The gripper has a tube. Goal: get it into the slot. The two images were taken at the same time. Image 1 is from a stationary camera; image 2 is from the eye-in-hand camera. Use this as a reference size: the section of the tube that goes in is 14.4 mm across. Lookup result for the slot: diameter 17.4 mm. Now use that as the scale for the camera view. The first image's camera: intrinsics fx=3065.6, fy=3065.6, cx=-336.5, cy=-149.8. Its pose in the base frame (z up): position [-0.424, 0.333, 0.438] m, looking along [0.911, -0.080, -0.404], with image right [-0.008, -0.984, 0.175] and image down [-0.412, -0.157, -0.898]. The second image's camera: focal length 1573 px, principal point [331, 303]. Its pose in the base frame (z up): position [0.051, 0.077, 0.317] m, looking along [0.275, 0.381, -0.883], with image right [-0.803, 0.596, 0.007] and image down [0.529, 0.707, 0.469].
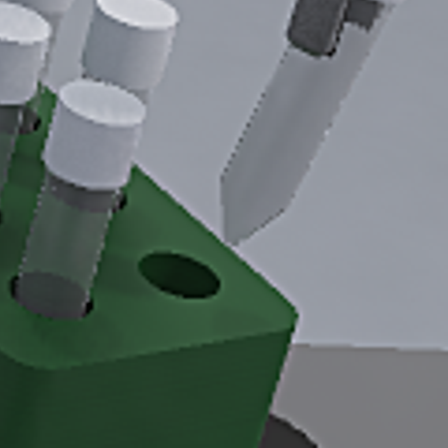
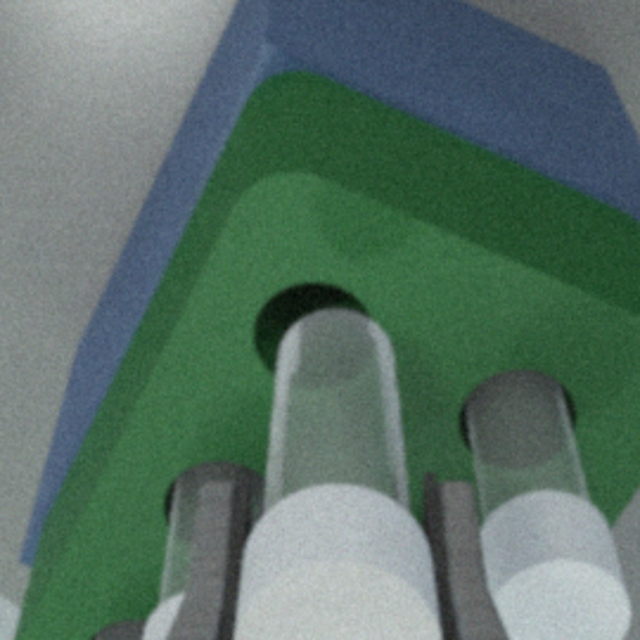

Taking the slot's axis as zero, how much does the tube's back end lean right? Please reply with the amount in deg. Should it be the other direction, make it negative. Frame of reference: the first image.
9

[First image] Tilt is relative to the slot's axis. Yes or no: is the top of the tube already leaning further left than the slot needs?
no

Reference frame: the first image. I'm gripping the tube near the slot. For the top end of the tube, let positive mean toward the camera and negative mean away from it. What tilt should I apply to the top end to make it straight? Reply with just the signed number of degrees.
-3

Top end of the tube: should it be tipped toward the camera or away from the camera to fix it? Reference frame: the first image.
away

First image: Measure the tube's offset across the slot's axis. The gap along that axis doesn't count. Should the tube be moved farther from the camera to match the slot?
Yes

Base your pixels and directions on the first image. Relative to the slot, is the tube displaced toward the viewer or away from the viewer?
Toward the viewer

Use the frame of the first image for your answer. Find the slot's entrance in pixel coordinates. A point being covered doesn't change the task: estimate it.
[179, 275]

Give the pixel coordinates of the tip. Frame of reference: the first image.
[229, 239]

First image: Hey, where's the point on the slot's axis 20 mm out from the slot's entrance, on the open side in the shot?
[203, 192]

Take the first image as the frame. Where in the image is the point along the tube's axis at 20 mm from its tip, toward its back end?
[269, 162]

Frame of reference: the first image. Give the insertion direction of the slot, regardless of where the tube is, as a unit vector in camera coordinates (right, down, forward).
[-0.18, 0.90, 0.40]

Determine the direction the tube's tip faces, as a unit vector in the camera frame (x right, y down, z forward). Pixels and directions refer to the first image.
[-0.31, 0.83, 0.47]

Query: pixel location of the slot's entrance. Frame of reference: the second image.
[314, 336]

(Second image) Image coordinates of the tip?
[335, 329]

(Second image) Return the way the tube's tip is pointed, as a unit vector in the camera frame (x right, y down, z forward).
[0.00, -0.32, 0.95]

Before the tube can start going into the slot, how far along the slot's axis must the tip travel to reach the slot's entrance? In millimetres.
14.5 mm

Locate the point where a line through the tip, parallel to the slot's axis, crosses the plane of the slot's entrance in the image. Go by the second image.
[334, 278]

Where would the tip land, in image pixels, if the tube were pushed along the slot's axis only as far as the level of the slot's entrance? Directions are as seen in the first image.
[212, 299]
